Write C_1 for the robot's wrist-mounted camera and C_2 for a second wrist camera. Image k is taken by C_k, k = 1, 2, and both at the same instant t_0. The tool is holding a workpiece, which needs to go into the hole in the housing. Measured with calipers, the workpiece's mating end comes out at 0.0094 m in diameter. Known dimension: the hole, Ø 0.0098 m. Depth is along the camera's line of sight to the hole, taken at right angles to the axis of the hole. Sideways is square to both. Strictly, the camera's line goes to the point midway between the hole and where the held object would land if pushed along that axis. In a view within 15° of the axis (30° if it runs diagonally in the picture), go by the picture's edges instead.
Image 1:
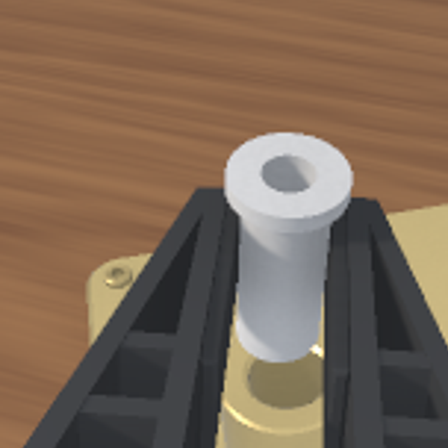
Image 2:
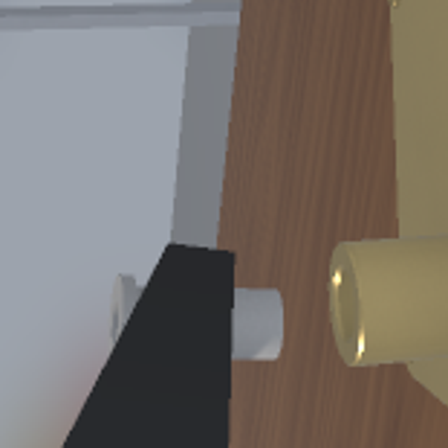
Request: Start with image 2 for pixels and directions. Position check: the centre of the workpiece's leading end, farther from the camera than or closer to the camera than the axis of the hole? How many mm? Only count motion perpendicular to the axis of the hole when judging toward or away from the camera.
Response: 2.8 mm closer
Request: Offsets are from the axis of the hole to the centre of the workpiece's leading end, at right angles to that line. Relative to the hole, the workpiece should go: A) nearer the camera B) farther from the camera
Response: B
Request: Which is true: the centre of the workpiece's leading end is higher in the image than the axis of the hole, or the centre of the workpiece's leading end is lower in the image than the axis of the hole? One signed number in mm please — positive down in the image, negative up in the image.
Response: 1.9
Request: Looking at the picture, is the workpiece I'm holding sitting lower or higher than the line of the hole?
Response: lower
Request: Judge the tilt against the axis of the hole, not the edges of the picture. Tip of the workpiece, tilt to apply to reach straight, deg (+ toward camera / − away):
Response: 3°
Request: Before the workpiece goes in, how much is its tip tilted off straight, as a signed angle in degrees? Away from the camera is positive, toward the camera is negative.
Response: +3°
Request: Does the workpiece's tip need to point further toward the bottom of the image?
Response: No
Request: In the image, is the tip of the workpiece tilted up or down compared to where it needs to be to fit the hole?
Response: down
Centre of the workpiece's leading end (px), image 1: [277, 329]
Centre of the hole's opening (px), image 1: [287, 372]
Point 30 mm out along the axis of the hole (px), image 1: [273, 189]
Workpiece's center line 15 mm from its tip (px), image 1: [284, 235]
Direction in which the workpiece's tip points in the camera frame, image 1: [-0.05, 0.76, 0.65]
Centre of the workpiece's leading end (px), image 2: [274, 323]
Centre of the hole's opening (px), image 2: [343, 303]
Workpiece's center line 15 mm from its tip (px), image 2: [175, 323]
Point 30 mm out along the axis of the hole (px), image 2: [148, 321]
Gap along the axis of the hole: 11.7 mm
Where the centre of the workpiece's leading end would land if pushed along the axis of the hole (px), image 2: [350, 316]
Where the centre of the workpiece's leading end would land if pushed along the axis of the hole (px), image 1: [283, 394]
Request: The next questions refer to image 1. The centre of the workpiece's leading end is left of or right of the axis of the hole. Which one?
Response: Left
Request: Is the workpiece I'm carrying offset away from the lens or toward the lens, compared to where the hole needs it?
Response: It's offset toward the lens.
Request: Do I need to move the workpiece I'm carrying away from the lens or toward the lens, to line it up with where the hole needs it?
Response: I need to move it away from the lens.
